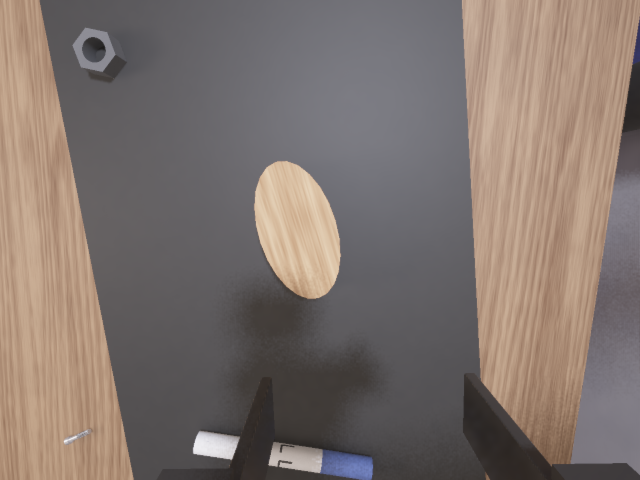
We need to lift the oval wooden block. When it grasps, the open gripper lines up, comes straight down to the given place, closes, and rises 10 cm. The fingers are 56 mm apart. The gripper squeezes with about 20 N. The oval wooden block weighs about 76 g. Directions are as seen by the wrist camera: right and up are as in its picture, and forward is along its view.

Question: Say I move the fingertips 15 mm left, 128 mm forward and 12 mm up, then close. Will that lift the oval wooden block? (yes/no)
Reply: no

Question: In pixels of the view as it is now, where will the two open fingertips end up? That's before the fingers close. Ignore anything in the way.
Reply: [277, 295] and [360, 293]

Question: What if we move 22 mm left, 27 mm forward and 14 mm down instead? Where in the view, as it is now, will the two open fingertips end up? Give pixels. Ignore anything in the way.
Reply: [225, 408] and [373, 405]

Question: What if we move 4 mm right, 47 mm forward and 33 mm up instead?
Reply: [298, 278] and [427, 274]

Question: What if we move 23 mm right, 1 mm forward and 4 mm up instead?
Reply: [349, 390] and [537, 386]

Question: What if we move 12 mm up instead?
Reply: [273, 365] and [462, 361]

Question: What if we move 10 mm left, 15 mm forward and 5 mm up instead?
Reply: [251, 369] and [415, 365]
